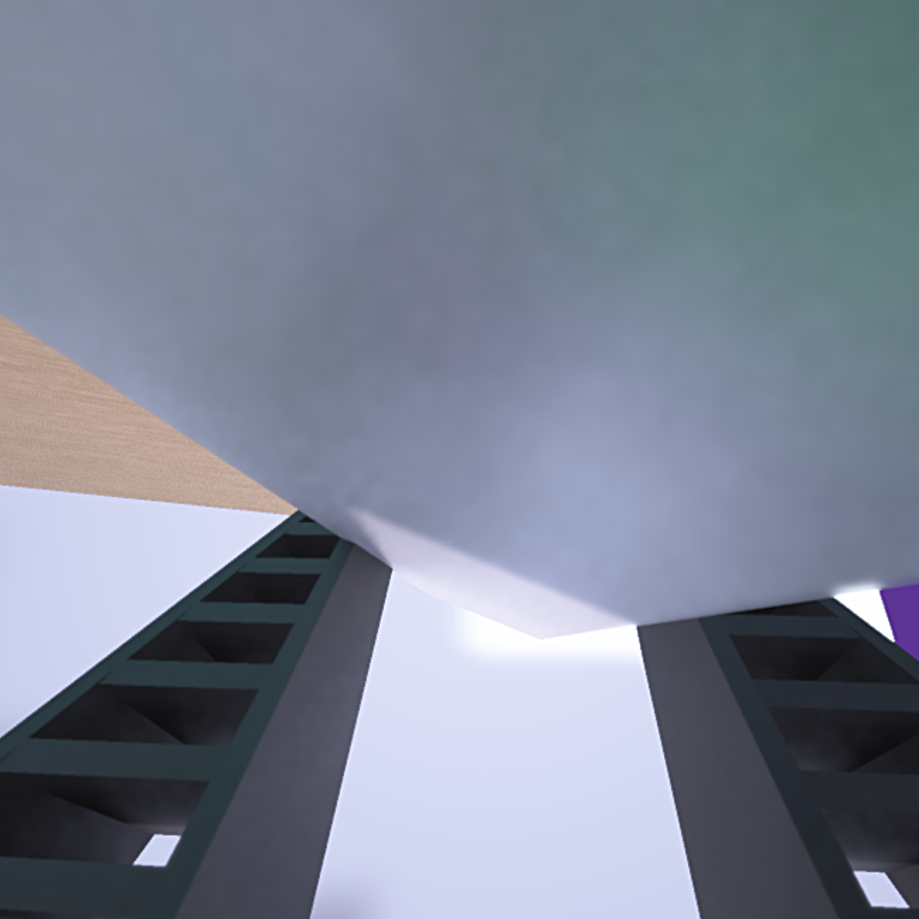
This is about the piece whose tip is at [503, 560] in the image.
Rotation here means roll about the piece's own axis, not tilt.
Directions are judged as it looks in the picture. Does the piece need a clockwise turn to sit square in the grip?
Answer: no
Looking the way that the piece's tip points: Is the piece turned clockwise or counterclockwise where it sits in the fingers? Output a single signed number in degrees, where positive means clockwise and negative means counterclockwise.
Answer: 20
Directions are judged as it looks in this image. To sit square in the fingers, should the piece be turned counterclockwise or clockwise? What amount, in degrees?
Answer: counterclockwise, 20°
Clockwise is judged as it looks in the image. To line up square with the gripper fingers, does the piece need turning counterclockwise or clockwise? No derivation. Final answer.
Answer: counterclockwise
